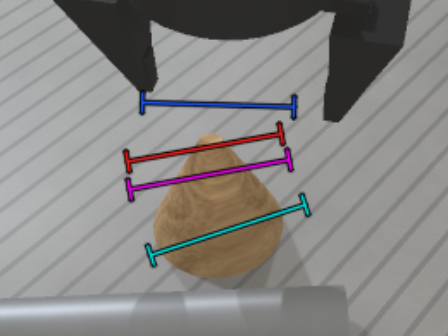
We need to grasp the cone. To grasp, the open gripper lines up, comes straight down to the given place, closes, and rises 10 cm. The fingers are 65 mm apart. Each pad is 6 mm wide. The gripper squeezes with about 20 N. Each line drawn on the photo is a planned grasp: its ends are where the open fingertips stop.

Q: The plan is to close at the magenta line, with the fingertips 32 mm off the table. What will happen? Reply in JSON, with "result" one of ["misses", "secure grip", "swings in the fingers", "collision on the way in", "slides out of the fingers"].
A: {"result": "secure grip"}
